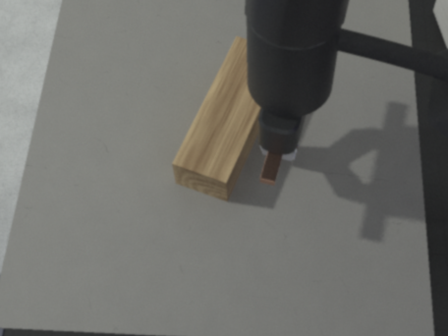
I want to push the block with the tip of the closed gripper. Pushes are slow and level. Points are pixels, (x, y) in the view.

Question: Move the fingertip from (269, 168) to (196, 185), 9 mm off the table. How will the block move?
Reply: It slides, and turns clockwise by about 25° (seen from above).
